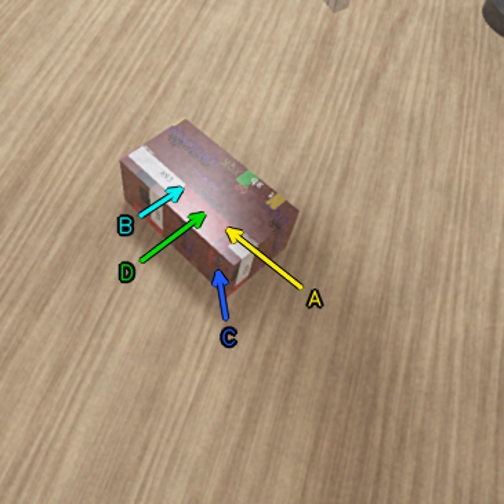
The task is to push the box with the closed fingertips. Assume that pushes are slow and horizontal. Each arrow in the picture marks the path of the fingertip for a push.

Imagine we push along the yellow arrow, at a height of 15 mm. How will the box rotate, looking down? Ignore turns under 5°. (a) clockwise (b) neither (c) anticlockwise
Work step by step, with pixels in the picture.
The push goes from (300, 287) to (228, 230).
In the picture, it goes mostly left.
The center of mass is at (204, 204). Projected to the push's height, it's at (204, 211).
The push's line passes through the center of mass.
Pushing left, through the center of mass, slides it with almost no turn.
Answer: b
